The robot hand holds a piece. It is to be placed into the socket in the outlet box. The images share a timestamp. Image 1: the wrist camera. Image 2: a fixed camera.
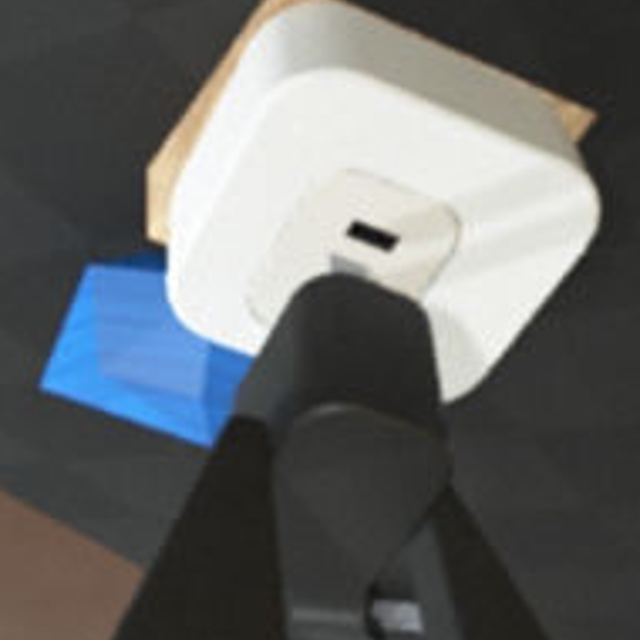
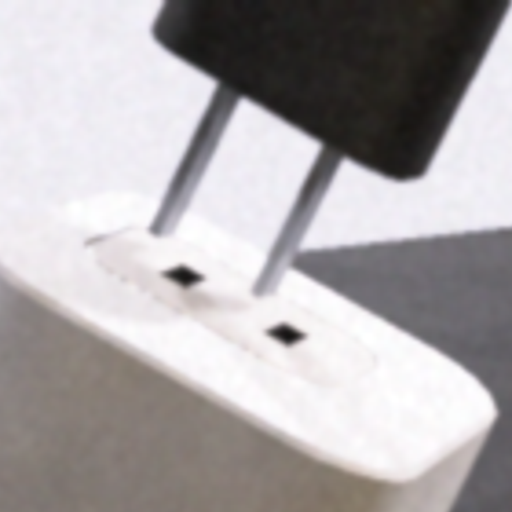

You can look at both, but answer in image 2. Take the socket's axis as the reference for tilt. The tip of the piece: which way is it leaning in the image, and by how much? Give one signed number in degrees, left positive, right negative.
2°

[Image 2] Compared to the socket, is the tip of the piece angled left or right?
Left.

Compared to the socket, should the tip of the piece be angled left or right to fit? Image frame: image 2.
Right.

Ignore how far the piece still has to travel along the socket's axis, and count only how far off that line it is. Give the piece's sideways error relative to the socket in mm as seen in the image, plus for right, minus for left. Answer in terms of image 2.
-4 mm

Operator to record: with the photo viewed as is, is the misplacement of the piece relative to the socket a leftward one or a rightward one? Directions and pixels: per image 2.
Leftward

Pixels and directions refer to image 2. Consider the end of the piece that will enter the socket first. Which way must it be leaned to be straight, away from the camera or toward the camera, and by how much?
Away from the camera, 4°

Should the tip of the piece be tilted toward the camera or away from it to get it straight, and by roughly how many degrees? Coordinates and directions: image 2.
Away from the camera, 4°

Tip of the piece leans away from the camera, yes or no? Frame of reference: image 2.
No

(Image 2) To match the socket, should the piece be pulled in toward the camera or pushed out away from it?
Pulled in
